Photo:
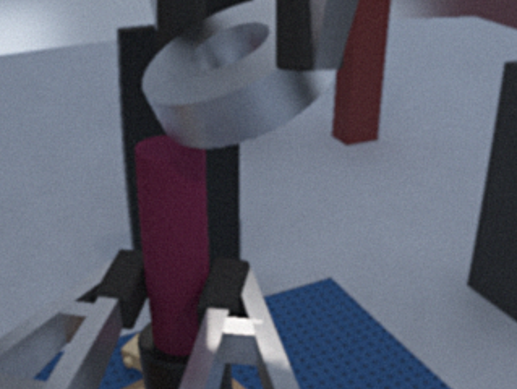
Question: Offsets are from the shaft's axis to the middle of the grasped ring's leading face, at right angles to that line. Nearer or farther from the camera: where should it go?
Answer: nearer
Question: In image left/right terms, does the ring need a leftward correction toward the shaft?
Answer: Yes
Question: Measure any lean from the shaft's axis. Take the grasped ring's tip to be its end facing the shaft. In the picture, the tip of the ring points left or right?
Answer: right
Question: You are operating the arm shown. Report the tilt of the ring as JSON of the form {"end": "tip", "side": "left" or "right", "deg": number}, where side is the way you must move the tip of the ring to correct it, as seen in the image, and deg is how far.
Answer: {"end": "tip", "side": "left", "deg": 24}
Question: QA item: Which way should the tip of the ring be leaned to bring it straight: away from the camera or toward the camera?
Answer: The tip should be leaned 13° toward the camera.
